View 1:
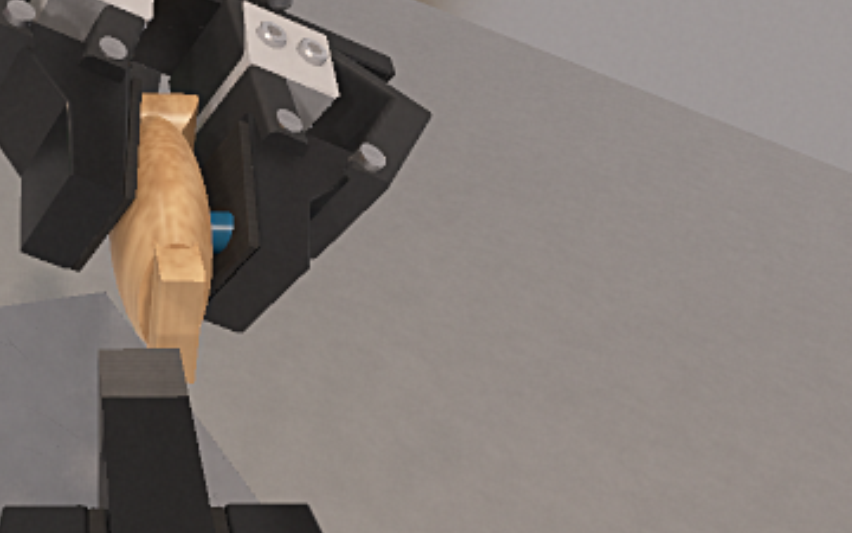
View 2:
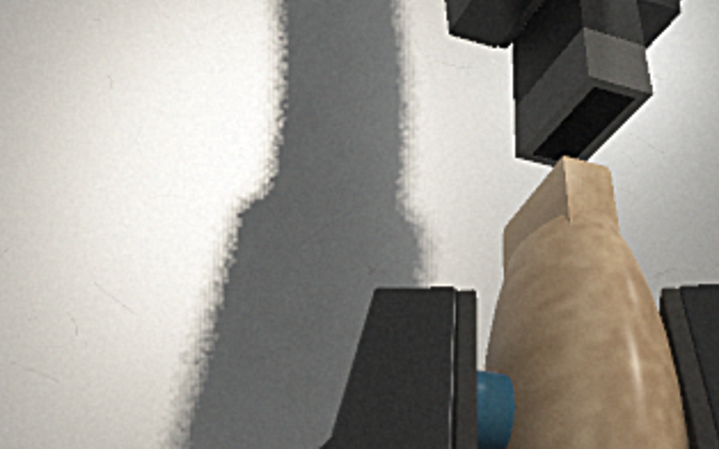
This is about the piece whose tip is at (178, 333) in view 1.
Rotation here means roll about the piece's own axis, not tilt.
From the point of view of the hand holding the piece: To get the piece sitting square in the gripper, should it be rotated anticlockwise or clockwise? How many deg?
22 degrees anticlockwise

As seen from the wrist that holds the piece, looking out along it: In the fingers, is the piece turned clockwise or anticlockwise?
Clockwise

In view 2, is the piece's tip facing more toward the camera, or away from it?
Away
